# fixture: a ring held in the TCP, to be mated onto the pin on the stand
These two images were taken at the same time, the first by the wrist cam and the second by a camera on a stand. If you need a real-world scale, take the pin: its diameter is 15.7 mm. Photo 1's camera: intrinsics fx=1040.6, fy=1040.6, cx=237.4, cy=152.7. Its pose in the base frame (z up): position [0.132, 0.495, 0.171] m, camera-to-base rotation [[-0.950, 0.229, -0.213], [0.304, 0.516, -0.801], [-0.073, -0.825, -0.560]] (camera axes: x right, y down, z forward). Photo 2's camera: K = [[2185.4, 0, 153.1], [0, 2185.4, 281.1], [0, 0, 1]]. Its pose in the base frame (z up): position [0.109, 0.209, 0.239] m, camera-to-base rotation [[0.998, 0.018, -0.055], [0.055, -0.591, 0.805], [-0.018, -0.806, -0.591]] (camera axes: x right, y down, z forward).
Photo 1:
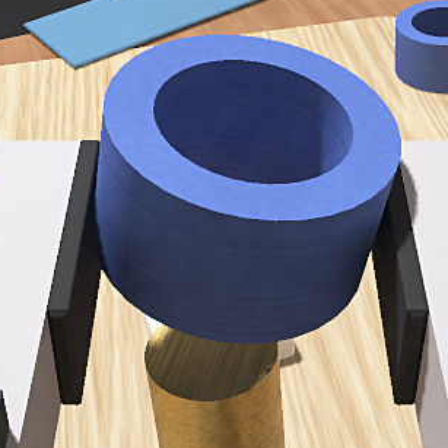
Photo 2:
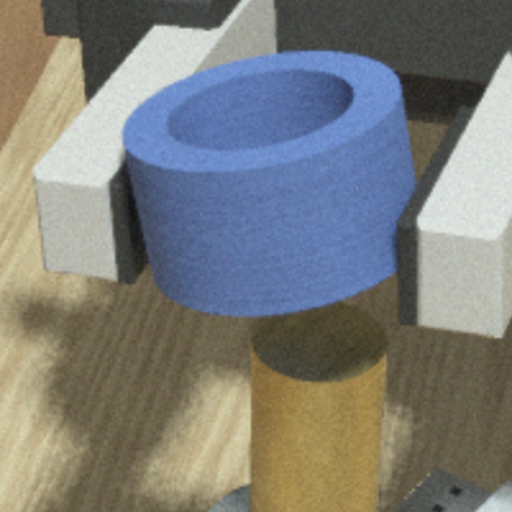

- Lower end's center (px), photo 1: [229, 240]
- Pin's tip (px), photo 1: [211, 350]
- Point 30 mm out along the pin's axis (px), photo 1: [184, 135]
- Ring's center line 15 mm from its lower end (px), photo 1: [250, 134]
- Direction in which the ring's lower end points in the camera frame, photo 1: [-0.15, 0.77, 0.62]
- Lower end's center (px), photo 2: [286, 249]
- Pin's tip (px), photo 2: [319, 339]
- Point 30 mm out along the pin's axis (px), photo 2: [326, 118]
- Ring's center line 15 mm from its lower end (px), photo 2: [263, 127]
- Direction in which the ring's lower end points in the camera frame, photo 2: [0.19, 0.87, 0.45]
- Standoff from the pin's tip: 14 mm
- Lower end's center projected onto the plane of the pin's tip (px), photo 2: [284, 348]
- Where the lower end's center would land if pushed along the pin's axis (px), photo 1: [238, 331]

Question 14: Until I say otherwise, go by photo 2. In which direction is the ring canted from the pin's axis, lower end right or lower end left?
Right

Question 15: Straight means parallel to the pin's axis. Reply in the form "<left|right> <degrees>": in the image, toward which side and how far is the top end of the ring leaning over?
left 11

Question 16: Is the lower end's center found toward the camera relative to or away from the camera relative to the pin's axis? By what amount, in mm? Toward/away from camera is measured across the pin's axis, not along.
Toward, 2 mm

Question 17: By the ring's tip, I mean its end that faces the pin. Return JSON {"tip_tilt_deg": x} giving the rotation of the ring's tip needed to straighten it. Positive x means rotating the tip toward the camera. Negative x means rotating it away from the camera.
{"tip_tilt_deg": -8}

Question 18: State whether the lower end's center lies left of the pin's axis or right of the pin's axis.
Left
